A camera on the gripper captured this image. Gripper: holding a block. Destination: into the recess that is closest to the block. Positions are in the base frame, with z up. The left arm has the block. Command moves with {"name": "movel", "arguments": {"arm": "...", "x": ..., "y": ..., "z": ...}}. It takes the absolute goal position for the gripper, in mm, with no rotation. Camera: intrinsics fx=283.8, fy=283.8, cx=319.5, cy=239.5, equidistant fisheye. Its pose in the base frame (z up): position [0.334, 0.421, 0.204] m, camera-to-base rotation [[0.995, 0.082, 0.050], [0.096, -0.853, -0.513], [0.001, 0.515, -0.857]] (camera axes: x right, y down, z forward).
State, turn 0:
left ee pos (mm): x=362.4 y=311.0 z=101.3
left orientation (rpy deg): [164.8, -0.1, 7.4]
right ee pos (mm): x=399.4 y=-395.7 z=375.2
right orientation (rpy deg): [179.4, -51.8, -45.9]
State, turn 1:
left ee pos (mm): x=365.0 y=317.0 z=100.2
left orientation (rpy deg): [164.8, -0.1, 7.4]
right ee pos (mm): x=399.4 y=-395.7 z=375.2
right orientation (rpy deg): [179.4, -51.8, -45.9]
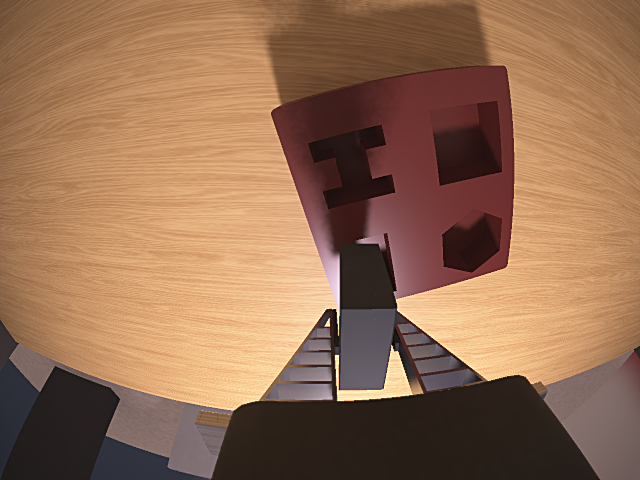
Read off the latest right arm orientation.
[179.4, -51.8, -45.9]

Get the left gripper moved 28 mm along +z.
{"name": "movel", "arguments": {"arm": "left", "x": 365.0, "y": 317.0, "z": 128.2}}

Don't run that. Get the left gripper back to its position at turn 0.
{"name": "movel", "arguments": {"arm": "left", "x": 362.4, "y": 311.0, "z": 101.3}}
